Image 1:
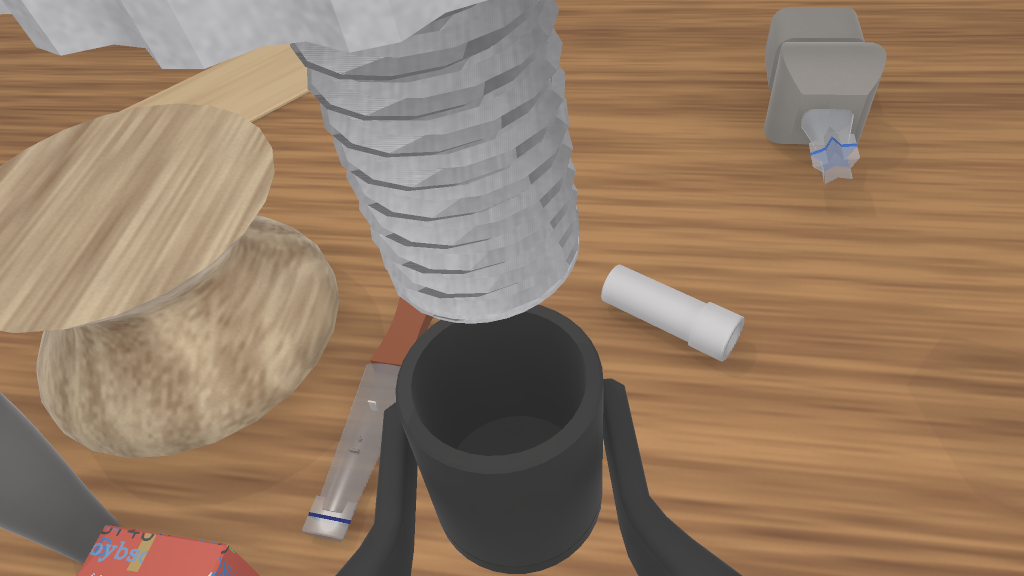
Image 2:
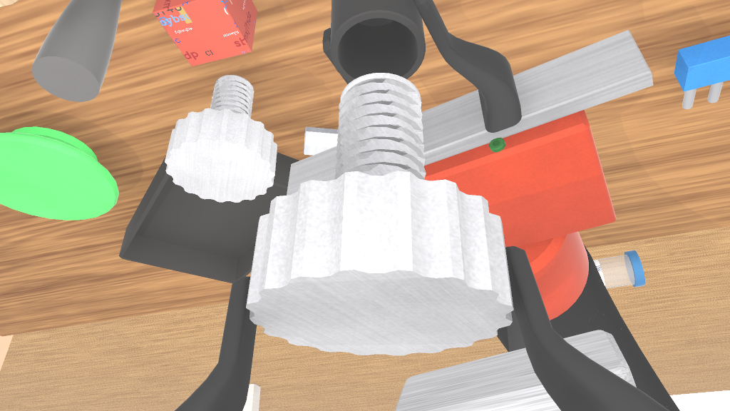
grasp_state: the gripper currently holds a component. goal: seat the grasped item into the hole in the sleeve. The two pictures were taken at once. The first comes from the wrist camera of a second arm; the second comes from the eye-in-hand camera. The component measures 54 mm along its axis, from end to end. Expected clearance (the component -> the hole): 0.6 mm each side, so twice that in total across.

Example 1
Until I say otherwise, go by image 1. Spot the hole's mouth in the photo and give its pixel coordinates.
[498, 376]
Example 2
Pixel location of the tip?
[485, 251]
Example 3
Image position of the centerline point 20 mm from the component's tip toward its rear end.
[440, 81]
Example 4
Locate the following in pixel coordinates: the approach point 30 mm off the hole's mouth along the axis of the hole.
[463, 181]
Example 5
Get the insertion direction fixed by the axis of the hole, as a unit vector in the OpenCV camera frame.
[0.09, 0.67, 0.73]
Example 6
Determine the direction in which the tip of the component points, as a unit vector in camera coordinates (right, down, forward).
[0.15, 0.64, 0.75]
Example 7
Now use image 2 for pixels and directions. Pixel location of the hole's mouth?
[377, 53]
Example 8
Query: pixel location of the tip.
[380, 100]
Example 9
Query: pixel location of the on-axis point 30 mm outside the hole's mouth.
[382, 138]
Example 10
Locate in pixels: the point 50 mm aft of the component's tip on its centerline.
[379, 301]
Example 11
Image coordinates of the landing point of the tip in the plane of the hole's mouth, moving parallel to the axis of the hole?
[377, 47]
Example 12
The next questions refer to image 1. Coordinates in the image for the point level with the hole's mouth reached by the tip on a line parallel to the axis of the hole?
[504, 365]
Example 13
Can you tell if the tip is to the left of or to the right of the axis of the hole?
right
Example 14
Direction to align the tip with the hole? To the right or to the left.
left
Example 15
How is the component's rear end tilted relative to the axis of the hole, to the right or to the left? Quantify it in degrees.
left, 4°
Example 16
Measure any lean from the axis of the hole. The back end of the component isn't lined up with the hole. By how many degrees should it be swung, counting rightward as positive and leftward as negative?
+4°
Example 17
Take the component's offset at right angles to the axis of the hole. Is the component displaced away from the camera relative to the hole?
Yes
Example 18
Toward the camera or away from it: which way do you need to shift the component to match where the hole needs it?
Toward
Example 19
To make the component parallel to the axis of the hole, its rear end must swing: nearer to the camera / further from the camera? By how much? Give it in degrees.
further, 1°
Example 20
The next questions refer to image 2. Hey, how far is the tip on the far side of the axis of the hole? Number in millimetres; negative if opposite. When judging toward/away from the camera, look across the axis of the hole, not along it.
-1.8
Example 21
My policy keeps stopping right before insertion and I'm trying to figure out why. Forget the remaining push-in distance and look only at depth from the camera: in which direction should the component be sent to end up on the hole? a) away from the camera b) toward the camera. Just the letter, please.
a
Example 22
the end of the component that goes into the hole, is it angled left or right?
right
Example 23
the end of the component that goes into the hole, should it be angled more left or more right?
left
